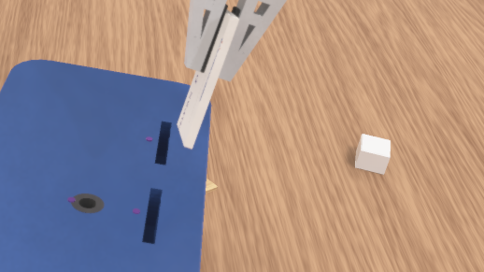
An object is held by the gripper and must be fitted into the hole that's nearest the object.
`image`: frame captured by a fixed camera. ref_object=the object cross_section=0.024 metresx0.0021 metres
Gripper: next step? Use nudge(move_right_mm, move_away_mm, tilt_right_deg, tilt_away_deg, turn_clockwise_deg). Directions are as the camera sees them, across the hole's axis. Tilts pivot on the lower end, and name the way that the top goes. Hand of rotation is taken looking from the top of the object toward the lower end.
nudge(-4.0, 1.0, -8, -19, 3)
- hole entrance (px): (152, 214)
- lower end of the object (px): (183, 136)
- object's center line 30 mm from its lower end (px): (225, 20)
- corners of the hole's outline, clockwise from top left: (150, 187), (162, 189), (154, 244), (142, 242)
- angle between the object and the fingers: 0.0 degrees
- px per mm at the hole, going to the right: 3.8
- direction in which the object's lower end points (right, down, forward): [-0.31, 0.91, 0.28]
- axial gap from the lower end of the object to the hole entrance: 26.0 mm
